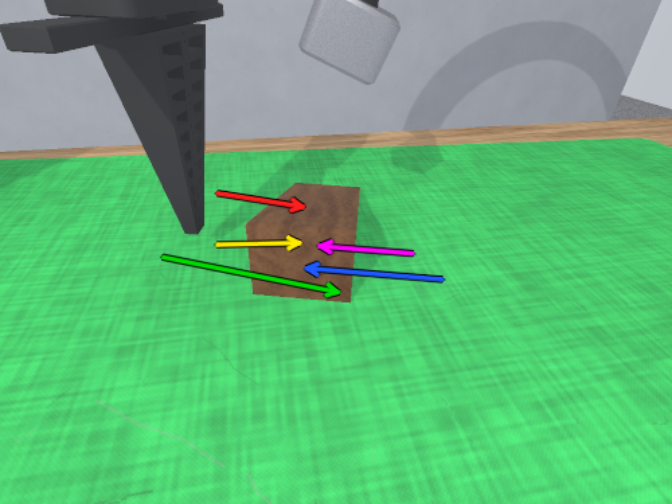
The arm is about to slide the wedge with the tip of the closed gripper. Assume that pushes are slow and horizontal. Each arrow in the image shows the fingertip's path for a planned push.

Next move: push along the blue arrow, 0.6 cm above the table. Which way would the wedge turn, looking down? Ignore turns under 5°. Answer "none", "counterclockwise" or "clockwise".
clockwise
